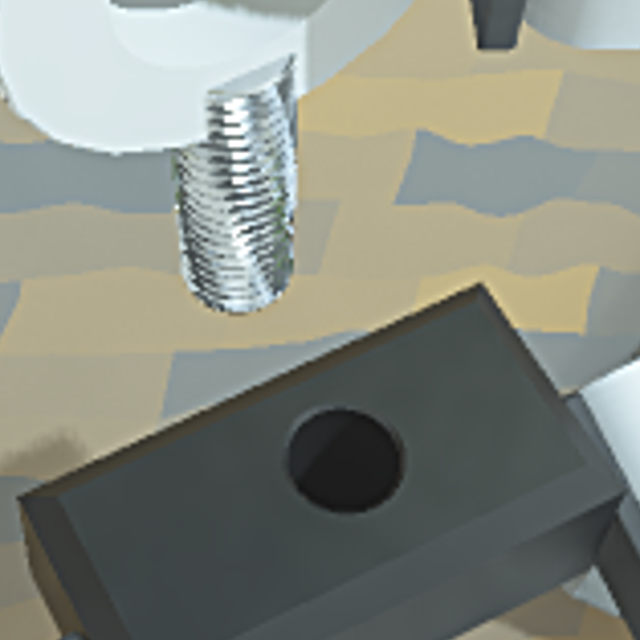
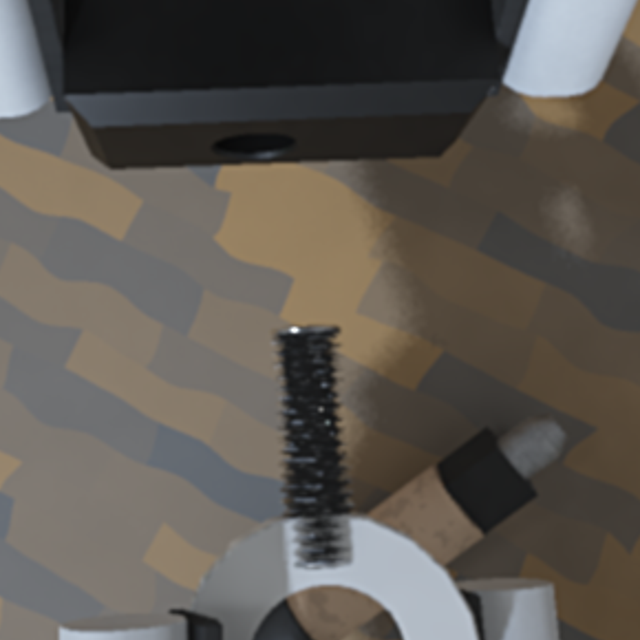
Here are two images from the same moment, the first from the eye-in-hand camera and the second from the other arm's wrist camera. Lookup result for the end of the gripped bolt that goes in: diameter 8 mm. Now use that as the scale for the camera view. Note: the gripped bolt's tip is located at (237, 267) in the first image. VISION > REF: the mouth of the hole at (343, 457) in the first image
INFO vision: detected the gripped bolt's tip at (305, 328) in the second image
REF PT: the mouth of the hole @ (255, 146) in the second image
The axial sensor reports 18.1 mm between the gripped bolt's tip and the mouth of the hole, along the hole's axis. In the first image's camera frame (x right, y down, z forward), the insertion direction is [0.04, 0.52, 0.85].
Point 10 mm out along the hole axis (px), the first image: (353, 396)
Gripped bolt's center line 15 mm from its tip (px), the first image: (234, 137)
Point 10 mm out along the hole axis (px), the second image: (259, 240)
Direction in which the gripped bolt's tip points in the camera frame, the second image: [-0.05, -0.98, 0.21]
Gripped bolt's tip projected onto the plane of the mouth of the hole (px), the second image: (296, 167)
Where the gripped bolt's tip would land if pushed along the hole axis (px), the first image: (231, 388)
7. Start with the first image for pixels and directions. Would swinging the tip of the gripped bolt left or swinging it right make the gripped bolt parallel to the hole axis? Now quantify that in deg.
2° left
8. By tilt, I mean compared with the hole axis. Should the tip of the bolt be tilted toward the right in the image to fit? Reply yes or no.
no
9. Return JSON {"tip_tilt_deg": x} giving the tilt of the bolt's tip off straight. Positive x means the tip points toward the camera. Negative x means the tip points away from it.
{"tip_tilt_deg": 2}
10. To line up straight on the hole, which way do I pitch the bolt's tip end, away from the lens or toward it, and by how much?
Away from the lens, 2°
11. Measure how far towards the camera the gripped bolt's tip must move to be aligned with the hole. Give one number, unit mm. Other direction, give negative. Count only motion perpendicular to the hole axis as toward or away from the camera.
+4.7
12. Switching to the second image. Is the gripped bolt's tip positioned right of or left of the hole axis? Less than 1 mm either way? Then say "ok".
Right
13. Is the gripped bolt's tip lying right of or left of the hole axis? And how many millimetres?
4.3 mm right
